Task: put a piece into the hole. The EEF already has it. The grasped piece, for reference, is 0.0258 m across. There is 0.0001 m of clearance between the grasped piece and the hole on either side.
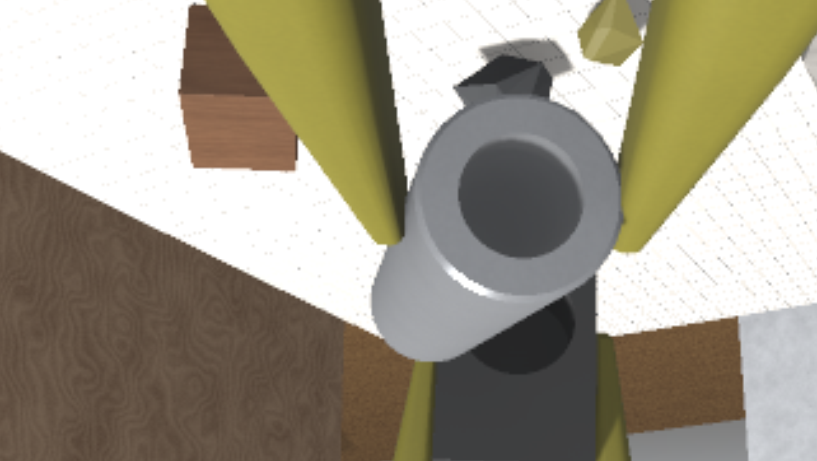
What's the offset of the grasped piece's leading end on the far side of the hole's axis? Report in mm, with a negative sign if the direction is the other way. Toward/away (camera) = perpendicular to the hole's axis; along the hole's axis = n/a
-1

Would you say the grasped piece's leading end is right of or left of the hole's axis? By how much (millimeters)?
left, 19 mm

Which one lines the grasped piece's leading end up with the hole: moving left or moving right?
right

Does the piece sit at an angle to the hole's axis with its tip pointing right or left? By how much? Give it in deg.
left, 8°

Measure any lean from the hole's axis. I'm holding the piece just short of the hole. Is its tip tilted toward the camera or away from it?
Away from the camera.

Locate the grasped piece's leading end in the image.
[431, 301]

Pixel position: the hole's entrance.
[517, 319]

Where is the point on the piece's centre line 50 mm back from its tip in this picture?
[459, 268]

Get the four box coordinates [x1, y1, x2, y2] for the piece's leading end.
[370, 241, 491, 362]

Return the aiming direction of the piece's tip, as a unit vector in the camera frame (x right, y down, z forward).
[-0.15, 0.14, 0.98]

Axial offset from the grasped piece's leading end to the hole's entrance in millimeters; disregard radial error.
17 mm

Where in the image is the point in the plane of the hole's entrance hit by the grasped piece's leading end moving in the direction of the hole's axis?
[434, 326]

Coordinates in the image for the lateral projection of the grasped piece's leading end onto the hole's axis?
[519, 293]

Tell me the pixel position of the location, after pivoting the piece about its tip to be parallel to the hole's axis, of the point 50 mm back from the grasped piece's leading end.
[417, 204]
